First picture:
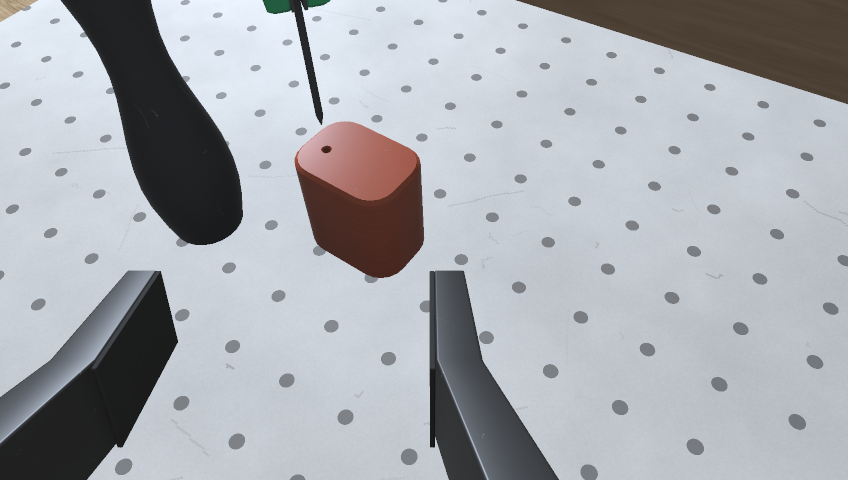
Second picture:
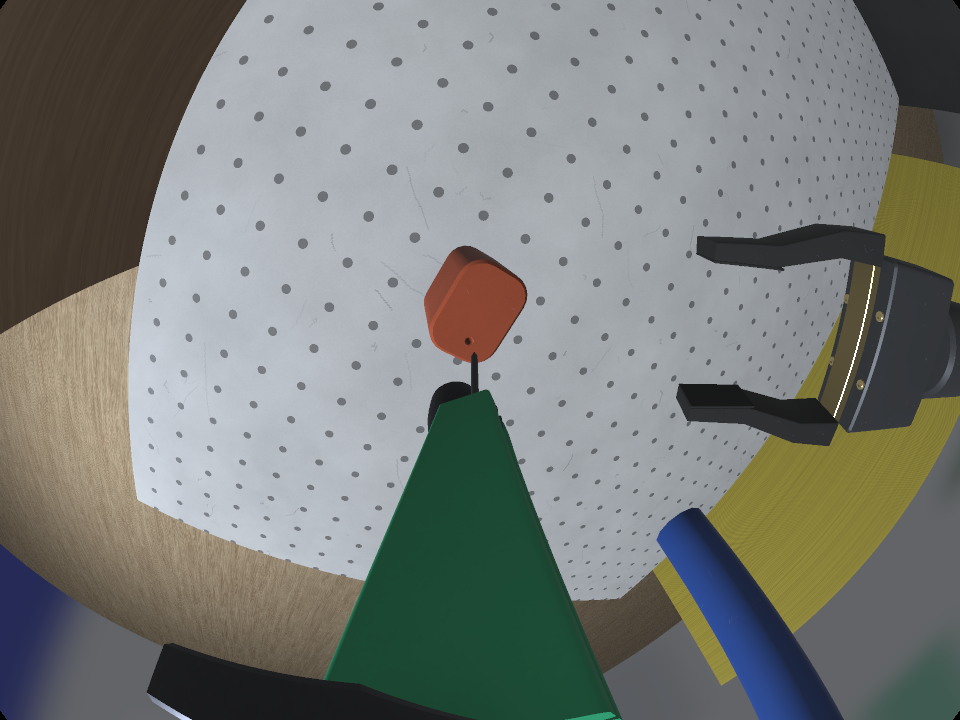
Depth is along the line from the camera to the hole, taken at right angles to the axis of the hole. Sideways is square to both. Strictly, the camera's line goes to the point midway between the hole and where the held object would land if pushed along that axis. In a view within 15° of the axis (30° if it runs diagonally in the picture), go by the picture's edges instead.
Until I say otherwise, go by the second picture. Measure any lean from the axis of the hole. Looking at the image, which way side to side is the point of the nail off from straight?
Right
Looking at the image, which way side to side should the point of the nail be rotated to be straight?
Left
